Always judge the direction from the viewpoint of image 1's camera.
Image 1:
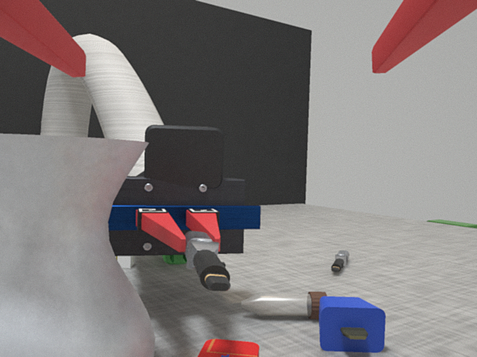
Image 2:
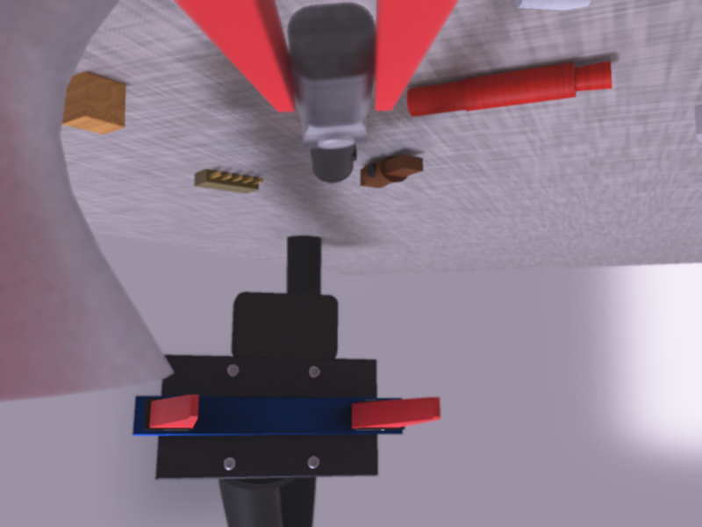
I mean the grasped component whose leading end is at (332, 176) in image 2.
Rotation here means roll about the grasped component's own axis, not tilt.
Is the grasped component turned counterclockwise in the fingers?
no
